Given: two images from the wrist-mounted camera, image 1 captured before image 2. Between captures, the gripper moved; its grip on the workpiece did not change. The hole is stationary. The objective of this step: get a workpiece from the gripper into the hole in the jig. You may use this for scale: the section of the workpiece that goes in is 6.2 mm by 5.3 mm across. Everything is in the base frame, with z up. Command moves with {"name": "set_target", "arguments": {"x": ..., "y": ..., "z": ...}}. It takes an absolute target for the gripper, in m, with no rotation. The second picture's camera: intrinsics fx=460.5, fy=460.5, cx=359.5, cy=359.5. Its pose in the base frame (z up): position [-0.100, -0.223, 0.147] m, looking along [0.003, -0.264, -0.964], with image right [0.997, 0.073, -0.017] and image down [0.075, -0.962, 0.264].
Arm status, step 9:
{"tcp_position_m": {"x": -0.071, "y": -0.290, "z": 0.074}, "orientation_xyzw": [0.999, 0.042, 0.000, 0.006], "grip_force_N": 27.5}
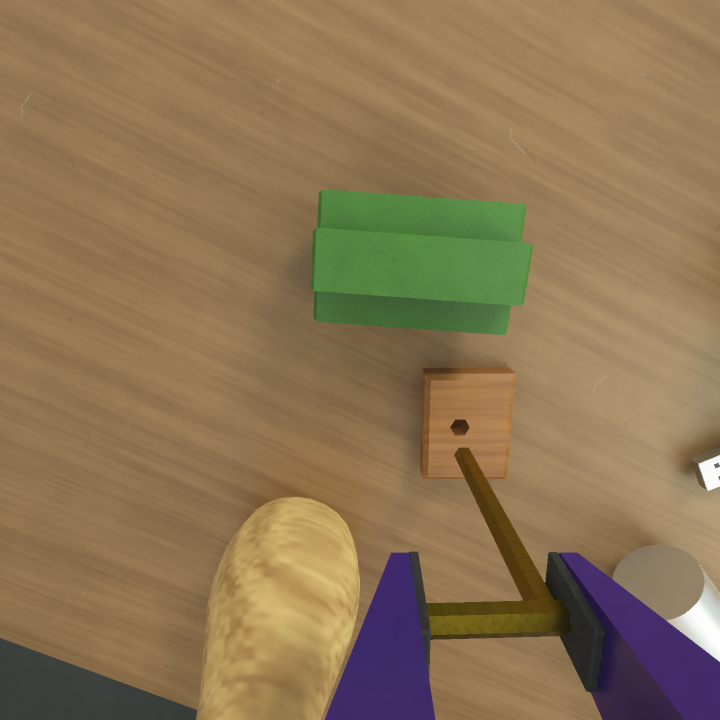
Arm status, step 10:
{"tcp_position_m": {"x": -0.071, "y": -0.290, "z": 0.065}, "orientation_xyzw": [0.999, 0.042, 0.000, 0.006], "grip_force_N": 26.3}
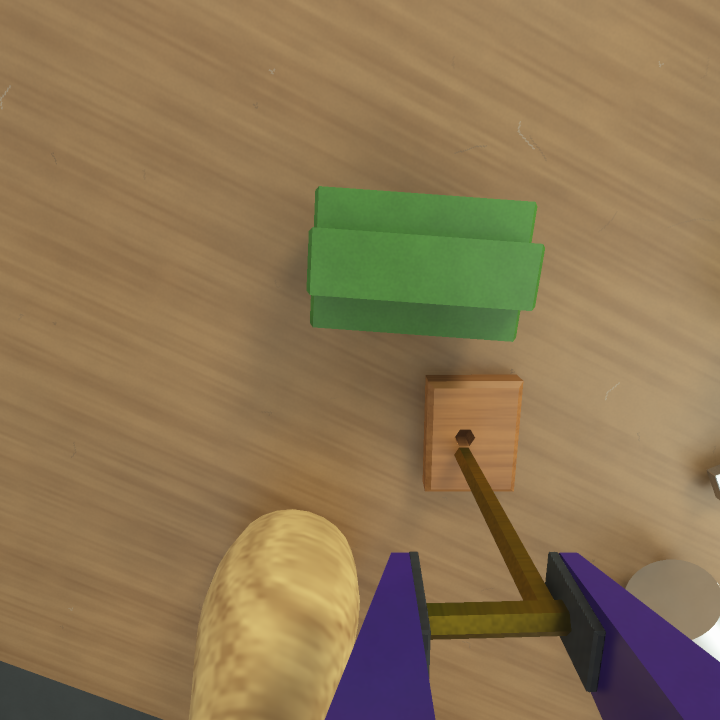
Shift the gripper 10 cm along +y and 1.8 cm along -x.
{"name": "set_target", "arguments": {"x": -0.089, "y": -0.190, "z": 0.065}}
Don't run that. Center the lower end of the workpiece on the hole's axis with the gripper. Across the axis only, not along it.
{"name": "set_target", "arguments": {"x": -0.071, "y": -0.284, "z": 0.065}}
